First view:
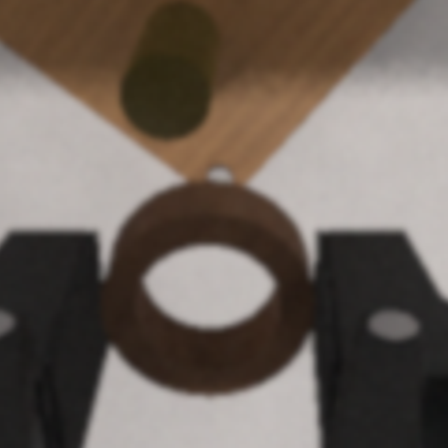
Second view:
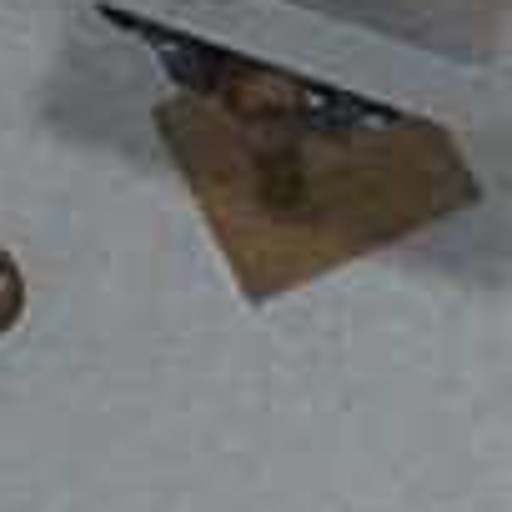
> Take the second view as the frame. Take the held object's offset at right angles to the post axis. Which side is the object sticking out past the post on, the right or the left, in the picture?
right

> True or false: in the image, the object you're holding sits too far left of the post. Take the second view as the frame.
False

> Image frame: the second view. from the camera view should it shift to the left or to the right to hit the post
to the left

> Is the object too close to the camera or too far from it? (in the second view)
Too close

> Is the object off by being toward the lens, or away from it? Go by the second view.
Toward the lens, 13.6 mm.

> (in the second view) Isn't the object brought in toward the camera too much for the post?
Yes
